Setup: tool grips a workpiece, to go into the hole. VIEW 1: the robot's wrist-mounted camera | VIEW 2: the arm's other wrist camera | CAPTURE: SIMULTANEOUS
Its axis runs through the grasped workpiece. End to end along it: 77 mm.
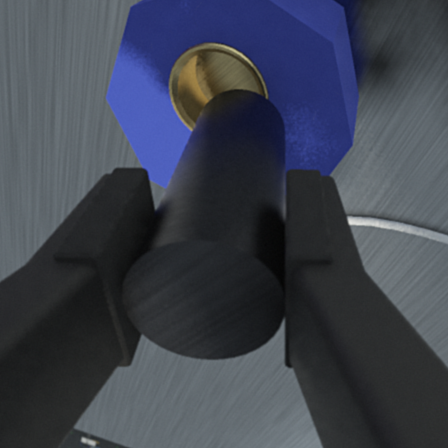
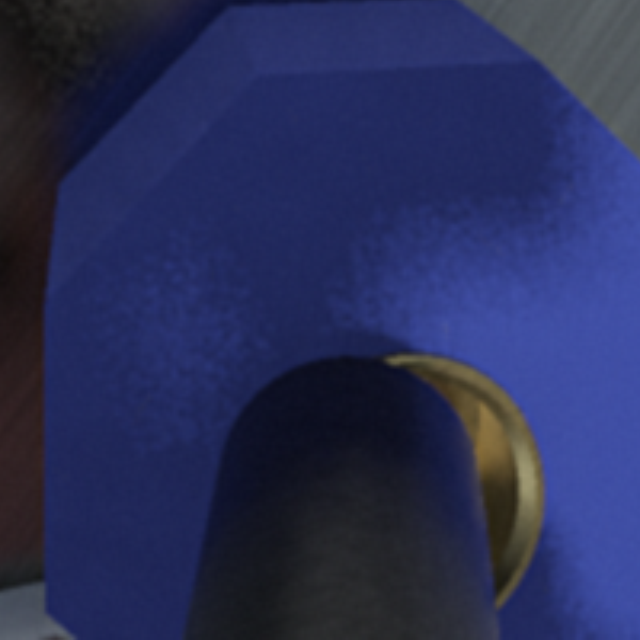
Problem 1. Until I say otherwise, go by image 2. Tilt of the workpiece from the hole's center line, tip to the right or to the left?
Right
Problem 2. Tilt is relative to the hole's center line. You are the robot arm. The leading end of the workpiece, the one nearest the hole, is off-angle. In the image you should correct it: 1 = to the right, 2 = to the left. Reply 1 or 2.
2
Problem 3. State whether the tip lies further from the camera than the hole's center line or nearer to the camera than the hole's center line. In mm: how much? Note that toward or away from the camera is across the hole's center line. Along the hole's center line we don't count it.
Nearer, 10.9 mm
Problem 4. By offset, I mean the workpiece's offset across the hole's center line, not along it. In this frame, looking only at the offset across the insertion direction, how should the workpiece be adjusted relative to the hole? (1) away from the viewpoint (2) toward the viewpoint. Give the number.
1
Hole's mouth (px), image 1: [217, 98]
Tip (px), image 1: [241, 134]
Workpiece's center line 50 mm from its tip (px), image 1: [223, 220]
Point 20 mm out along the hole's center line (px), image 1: [197, 125]
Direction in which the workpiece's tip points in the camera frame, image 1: [0.00, -0.59, 0.81]
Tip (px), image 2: [348, 487]
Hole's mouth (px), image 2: [405, 509]
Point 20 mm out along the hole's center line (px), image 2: [446, 618]
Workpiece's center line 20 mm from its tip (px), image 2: [342, 616]
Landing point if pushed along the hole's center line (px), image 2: [332, 436]
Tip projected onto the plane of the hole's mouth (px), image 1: [249, 118]
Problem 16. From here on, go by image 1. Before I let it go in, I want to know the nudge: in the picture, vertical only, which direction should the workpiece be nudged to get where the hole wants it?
Up
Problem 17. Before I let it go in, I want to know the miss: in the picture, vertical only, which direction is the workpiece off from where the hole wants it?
Down
